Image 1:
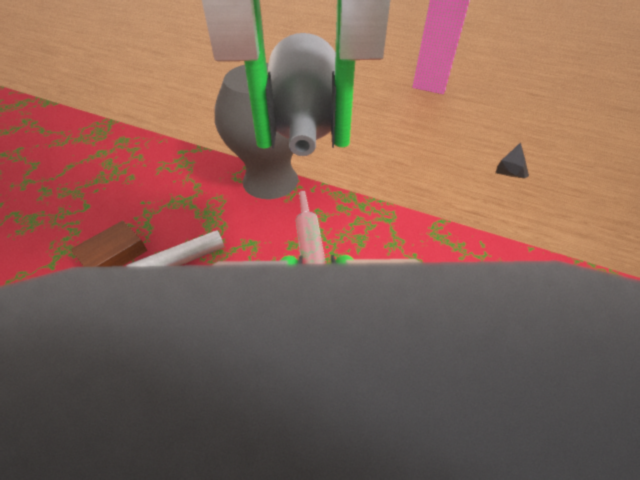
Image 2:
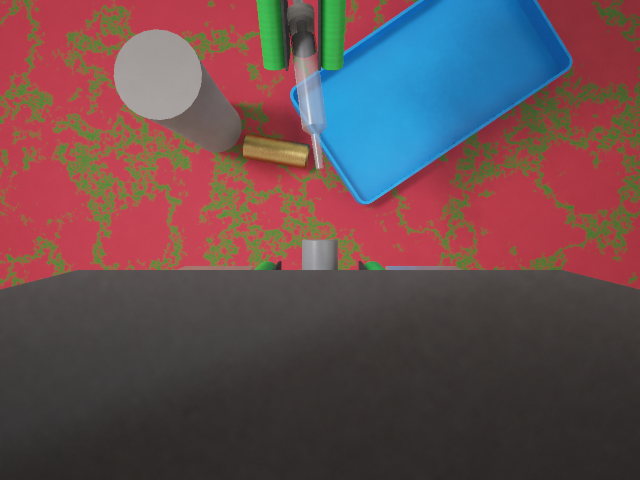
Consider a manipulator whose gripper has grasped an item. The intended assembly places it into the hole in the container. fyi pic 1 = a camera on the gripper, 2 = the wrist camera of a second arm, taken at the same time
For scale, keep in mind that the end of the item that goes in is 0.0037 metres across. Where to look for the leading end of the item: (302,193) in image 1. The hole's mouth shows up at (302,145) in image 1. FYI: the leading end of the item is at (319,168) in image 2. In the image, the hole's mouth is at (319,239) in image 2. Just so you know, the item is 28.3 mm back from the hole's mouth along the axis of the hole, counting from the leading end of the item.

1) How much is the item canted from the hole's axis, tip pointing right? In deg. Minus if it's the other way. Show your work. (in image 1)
Tip at (302,193)
30 mm back along its center line: (310,242)
If it were straight, that would be at (301,242)
The difference has a component of 9.0 px right
At about 2.33 px/mm, that's 9.0 / 2.33 = 3.9 mm
Its rear end leans asin(3.9 / 30) = 7° that way, so its tip points left
So: -7
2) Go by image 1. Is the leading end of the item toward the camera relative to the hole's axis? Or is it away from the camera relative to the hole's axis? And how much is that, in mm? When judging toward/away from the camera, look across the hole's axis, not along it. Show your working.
Image 1: tip at (302,193), hole at (302,145)
Image 2: tip at (319,168), hole at (319,239)
Let g be the gap along the axis, d the offset away from image 1's camera, and s the offset to the right in image 1
s ≈ 0.4 mm
In image 1 it looks 21.9 mm out along the axis: 0.61 g + 0.79 d = 21.9
In image 2 it looks 28.4 mm out along the axis: 1.0 g + 0.02 d = 28.4
Solving: g = 28.3 mm, d = 5.9 mm
So: away, 5.9 mm
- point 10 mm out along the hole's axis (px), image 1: (302,158)
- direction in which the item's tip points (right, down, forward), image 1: [-0.14, -0.78, 0.60]
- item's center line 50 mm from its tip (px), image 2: (303,44)
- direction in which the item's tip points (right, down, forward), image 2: [0.13, 0.99, 0.01]
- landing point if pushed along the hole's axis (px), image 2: (319,239)
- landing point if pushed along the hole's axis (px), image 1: (302,155)
